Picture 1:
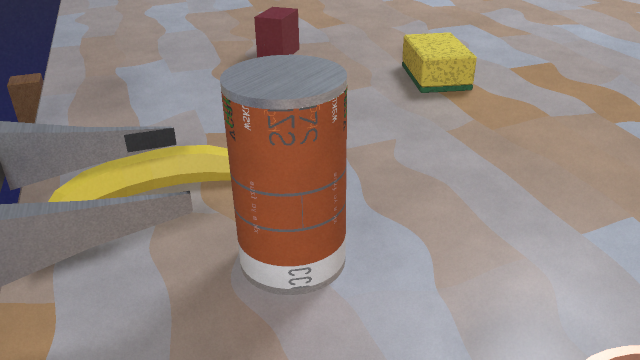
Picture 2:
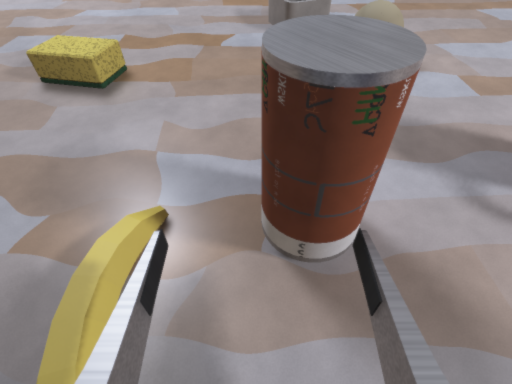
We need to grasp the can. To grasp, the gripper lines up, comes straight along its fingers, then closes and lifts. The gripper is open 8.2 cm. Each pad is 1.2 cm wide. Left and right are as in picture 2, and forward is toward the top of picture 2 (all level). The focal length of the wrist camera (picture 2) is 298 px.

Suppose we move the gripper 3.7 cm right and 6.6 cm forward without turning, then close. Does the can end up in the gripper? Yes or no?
Yes

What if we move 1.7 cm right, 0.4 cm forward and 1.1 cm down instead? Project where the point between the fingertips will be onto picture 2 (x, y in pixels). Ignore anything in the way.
[295, 242]

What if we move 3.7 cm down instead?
[260, 278]

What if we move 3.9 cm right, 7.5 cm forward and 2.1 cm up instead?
[329, 103]

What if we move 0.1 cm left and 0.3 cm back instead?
[258, 242]
